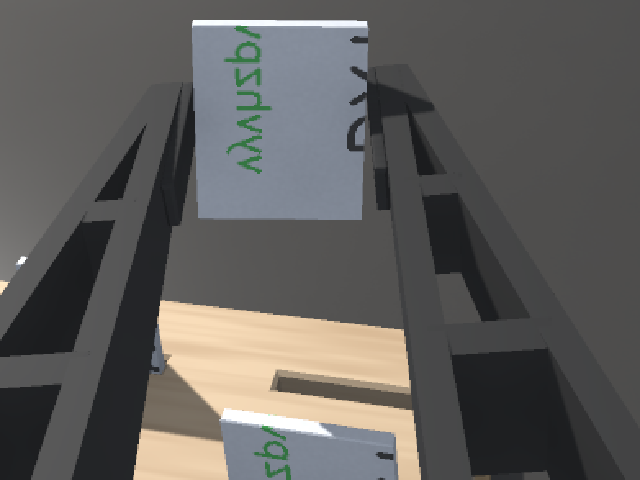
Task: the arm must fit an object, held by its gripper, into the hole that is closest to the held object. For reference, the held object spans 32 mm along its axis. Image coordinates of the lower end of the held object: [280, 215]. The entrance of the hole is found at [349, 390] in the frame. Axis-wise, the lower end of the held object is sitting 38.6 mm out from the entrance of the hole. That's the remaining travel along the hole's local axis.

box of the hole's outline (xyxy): [274, 373, 425, 408]
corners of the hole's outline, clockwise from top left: [279, 373], [425, 393], [423, 408], [274, 387]
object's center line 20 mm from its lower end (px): [280, 98]
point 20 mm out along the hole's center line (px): [341, 293]
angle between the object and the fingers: 92 deg
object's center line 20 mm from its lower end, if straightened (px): [267, 97]
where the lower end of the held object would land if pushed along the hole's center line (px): [301, 413]
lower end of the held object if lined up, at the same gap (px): [332, 195]
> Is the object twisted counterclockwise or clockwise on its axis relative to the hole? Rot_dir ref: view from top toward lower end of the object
counterclockwise
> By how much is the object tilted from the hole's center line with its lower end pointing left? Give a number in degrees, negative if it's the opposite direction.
5
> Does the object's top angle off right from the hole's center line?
yes
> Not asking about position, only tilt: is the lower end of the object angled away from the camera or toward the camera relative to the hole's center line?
away
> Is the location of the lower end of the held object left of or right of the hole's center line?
left
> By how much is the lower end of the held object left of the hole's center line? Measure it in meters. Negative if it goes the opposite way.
0.008
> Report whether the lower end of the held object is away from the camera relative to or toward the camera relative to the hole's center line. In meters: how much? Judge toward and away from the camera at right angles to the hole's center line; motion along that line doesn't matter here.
toward, 0.003 m
